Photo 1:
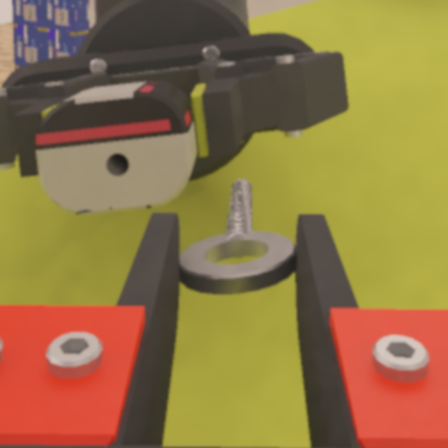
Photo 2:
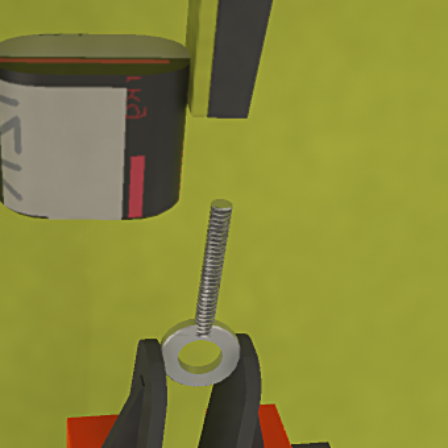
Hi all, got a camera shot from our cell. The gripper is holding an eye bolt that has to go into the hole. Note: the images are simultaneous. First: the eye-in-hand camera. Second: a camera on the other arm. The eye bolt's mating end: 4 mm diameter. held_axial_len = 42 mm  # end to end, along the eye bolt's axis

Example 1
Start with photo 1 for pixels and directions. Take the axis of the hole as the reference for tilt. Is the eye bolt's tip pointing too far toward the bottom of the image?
No
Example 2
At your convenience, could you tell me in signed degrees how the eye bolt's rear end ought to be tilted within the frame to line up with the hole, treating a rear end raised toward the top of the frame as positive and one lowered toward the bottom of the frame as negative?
+2°
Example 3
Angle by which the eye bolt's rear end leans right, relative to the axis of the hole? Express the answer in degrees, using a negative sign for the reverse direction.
-1
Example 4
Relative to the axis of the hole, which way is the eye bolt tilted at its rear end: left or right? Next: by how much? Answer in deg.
1 deg left
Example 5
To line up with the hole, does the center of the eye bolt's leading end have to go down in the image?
no
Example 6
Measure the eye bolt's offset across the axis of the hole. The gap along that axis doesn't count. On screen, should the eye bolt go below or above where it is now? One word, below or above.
above
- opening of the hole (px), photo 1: (117, 164)
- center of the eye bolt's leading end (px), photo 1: (241, 189)
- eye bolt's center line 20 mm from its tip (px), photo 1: (239, 225)
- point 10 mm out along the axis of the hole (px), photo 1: (108, 176)
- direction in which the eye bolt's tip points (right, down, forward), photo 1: [0.03, -0.07, 1.00]
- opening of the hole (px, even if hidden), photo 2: (92, 185)
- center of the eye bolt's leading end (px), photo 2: (222, 203)
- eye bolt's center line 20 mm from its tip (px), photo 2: (208, 296)
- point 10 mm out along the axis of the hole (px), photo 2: (91, 238)
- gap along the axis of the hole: 0.59 cm
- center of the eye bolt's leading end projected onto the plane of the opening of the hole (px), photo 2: (225, 172)
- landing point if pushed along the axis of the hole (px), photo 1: (241, 181)
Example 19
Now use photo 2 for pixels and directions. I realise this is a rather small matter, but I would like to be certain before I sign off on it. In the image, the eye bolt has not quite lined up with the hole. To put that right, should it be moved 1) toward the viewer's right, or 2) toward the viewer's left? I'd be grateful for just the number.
2
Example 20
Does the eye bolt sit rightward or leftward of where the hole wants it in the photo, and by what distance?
Rightward, 22.2 mm
